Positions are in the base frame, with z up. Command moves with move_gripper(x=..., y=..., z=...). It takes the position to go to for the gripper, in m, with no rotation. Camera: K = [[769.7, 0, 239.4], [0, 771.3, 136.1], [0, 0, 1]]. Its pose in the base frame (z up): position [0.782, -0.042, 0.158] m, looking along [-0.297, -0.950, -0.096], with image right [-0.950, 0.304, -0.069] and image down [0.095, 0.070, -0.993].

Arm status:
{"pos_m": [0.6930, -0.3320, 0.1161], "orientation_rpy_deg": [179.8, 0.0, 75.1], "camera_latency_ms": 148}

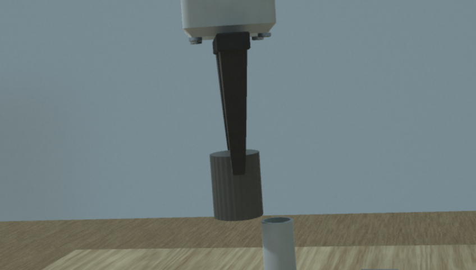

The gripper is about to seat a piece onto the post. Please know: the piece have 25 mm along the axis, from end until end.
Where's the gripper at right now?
[0.6930, -0.3320, 0.1161]

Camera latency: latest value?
148 ms

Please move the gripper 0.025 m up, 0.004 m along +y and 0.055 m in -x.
move_gripper(x=0.6380, y=-0.3280, z=0.1411)
